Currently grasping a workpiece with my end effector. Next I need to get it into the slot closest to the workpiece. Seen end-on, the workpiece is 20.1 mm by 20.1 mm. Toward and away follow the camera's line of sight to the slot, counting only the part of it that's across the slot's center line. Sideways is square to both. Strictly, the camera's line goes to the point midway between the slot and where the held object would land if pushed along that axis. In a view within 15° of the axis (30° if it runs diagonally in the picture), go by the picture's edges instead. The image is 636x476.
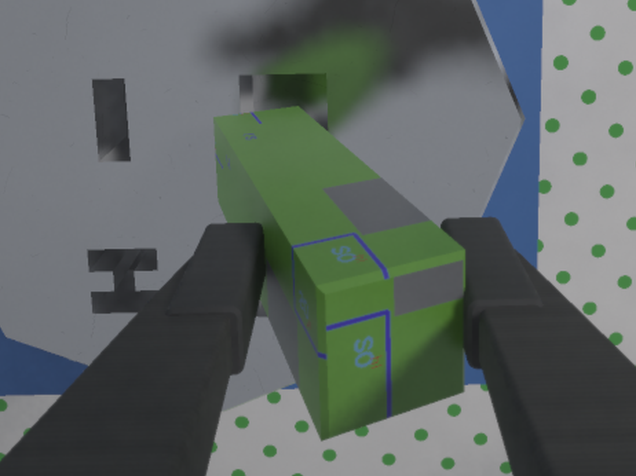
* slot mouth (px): (284, 116)
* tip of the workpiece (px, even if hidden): (257, 151)
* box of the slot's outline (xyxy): [238, 73, 328, 159]
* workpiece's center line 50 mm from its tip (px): (329, 251)
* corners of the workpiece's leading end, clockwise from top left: (216, 119), (294, 108), (296, 182), (220, 195)
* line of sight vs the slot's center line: 18.2°
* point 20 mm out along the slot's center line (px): (275, 143)
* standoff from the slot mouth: 12.3 mm
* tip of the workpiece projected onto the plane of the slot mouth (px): (264, 134)
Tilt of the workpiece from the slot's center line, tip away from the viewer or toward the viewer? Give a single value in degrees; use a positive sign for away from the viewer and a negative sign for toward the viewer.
8.5
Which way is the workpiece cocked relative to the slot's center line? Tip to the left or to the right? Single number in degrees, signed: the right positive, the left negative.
-19.6
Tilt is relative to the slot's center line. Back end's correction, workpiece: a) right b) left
b
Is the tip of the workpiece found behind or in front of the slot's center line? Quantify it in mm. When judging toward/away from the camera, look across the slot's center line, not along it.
behind, 6.2 mm
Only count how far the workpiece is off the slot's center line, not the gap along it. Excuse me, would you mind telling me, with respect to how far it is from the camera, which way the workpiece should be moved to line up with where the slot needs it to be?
Nearer the camera
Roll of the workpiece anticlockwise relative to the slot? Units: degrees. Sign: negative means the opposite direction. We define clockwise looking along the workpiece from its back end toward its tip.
0.0
